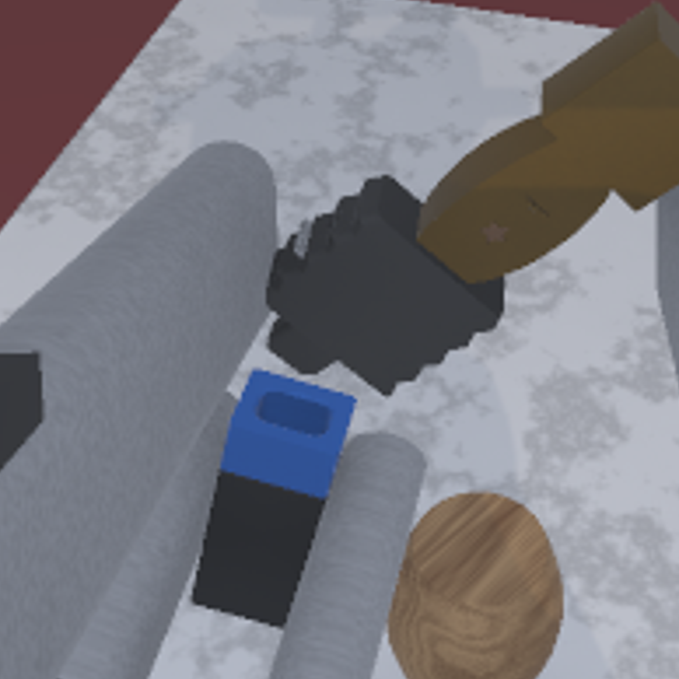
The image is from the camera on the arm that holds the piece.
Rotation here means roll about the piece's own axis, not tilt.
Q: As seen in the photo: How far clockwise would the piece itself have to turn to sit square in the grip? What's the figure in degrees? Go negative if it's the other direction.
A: -1
